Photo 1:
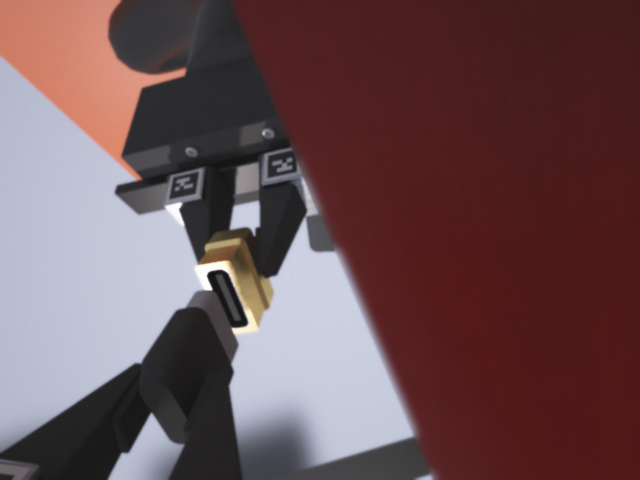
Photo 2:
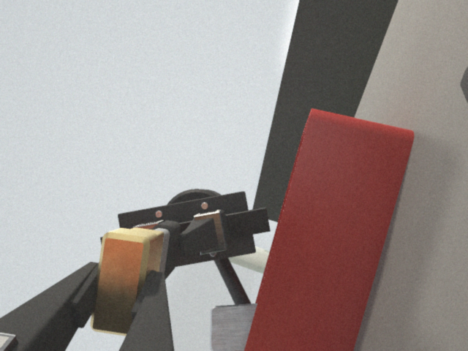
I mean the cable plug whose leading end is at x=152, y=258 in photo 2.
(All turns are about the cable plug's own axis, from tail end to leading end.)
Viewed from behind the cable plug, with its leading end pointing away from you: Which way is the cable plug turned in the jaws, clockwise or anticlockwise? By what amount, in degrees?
anticlockwise, 18°
